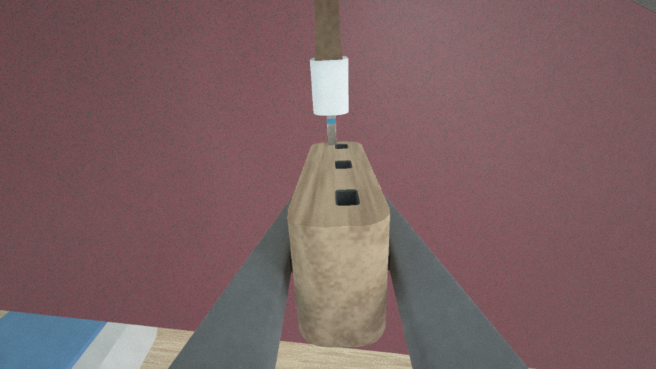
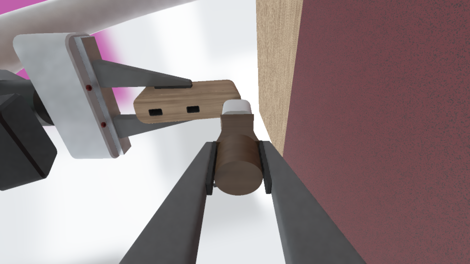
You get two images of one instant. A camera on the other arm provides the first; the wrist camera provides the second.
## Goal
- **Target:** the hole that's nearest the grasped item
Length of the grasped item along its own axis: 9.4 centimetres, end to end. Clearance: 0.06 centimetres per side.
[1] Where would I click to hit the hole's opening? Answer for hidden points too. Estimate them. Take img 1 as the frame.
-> [341, 146]
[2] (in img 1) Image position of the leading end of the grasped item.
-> [332, 142]
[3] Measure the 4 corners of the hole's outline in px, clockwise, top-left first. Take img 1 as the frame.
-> [335, 144], [346, 143], [347, 148], [335, 148]
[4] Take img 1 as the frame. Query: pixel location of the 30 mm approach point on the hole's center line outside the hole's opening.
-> [339, 78]
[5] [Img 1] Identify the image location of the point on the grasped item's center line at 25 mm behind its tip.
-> [330, 89]
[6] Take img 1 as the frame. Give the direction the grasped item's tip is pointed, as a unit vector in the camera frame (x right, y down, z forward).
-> [0.04, 0.88, 0.47]
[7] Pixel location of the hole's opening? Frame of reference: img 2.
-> [229, 106]
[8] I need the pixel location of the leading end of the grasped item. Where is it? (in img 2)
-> [236, 101]
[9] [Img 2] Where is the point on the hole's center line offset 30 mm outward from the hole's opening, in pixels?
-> [233, 122]
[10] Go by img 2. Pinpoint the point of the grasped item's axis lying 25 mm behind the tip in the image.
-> [237, 113]
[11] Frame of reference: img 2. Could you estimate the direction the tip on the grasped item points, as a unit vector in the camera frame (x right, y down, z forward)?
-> [0.00, -0.48, 0.88]
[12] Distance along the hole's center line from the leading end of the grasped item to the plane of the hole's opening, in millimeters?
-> 1 mm
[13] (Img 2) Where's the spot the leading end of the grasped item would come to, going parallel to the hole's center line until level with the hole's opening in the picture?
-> [236, 101]
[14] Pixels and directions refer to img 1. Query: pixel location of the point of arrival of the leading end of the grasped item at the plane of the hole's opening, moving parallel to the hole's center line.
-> [332, 143]
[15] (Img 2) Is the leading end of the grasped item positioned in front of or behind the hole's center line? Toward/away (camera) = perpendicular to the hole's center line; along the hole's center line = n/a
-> In front
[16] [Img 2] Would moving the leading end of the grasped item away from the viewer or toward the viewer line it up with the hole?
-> Away
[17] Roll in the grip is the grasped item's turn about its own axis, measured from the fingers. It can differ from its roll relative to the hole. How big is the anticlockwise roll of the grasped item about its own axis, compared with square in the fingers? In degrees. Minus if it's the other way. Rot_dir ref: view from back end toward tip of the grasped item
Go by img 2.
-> 0.0
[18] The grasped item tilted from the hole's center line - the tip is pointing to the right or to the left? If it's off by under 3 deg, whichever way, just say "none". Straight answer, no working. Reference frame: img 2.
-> Right
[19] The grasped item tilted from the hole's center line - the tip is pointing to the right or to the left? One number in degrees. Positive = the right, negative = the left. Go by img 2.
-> 7.8
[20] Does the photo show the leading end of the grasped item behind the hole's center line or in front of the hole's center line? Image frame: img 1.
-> Behind
